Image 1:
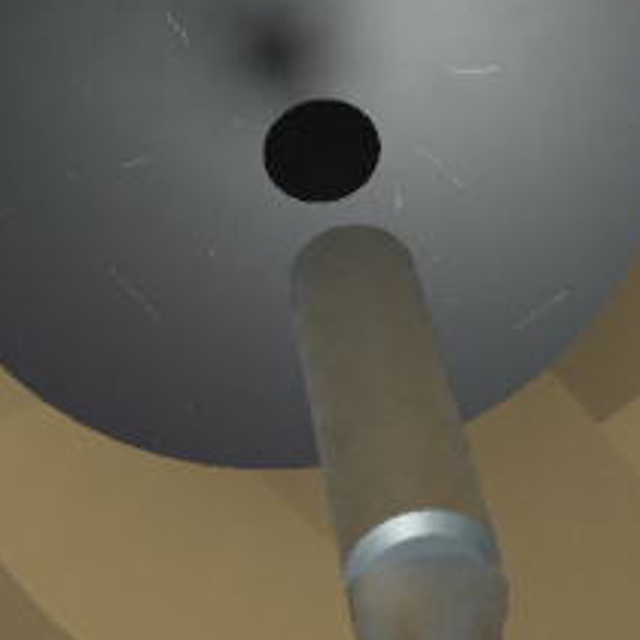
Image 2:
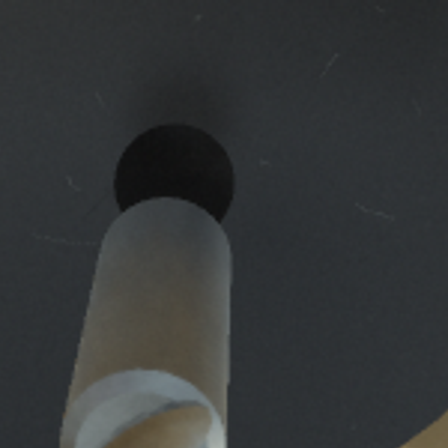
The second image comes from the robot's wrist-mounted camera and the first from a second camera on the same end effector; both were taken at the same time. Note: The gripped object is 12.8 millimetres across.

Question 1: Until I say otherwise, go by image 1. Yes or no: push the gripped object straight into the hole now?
Yes. It's lined up and straight, so guide it straight in.
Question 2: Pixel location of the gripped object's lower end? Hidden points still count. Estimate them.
x=350, y=273
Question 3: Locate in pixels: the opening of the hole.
x=321, y=151
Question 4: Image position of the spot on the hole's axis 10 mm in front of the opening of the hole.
x=332, y=196
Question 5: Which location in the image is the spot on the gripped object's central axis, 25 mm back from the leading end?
x=386, y=421
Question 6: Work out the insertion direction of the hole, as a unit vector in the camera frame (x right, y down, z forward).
[-0.15, -0.53, 0.83]
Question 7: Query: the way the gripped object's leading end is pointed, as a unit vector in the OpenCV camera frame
[-0.15, -0.53, 0.83]
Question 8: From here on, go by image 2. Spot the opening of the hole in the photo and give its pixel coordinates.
x=174, y=184
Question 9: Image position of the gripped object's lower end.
x=165, y=258
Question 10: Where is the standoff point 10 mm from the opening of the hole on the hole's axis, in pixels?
x=171, y=212
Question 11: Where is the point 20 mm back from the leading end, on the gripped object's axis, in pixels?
x=156, y=331
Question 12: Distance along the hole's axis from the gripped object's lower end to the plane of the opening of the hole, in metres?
0.0254 m
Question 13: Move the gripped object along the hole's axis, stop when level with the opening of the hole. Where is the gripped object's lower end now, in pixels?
x=174, y=184
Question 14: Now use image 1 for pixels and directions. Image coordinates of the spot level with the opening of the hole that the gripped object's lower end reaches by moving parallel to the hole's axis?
x=321, y=152
